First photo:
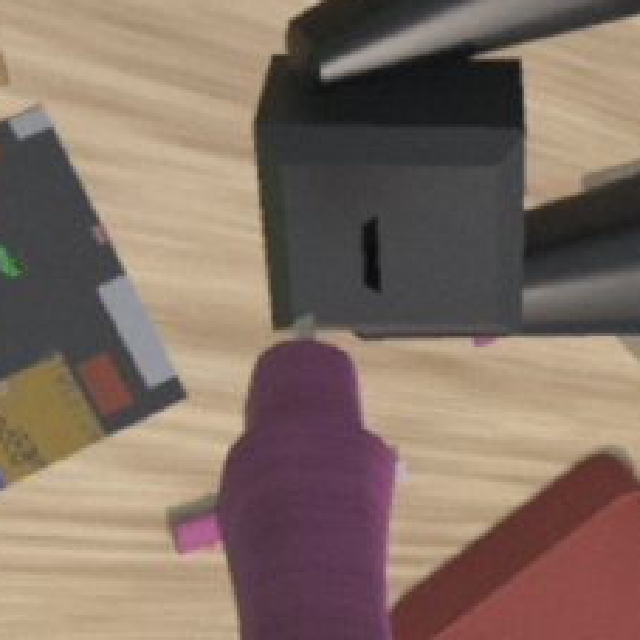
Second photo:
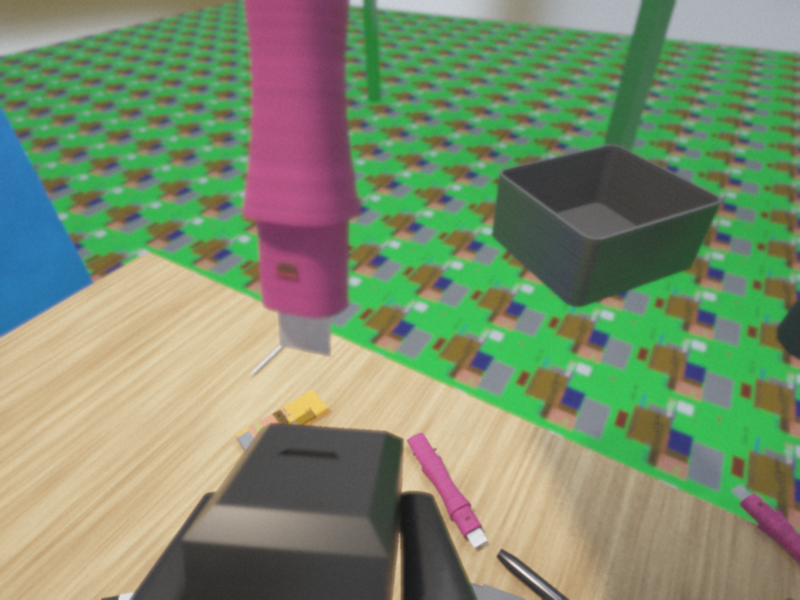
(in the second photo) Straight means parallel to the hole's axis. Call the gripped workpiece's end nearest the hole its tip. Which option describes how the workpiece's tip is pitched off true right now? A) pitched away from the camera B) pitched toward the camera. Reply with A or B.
A
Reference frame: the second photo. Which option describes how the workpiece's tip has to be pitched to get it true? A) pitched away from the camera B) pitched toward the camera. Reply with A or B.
B
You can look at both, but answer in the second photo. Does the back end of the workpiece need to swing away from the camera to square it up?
Yes
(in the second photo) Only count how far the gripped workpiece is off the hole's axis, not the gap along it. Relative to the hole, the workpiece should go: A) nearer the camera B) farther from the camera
A
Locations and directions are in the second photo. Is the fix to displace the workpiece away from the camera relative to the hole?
No
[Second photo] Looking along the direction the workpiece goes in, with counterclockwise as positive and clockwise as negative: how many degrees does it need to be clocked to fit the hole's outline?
14°
